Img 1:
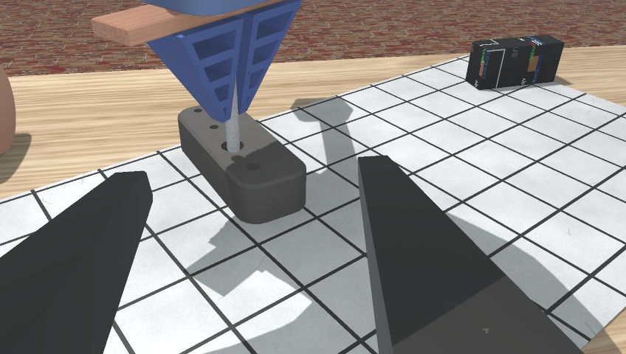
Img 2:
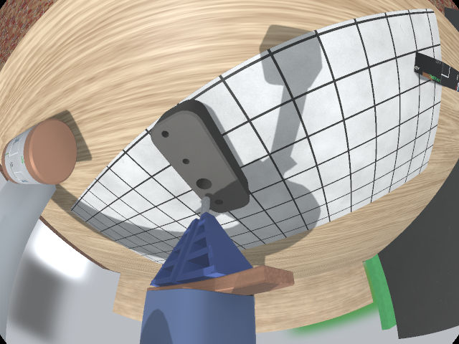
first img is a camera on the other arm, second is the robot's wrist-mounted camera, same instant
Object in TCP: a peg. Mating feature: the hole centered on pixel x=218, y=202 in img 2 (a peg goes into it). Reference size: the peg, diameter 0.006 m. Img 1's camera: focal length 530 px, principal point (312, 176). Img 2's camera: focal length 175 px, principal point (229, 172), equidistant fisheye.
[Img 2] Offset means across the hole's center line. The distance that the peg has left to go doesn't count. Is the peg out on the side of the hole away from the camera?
No
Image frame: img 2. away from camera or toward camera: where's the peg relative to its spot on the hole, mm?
toward camera, 7.9 mm
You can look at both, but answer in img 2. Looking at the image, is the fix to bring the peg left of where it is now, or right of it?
The fix is to bring it right.
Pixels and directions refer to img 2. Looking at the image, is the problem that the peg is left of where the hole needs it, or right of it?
It's left of it.
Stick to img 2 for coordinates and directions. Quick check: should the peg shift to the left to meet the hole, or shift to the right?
It should shift to the right.
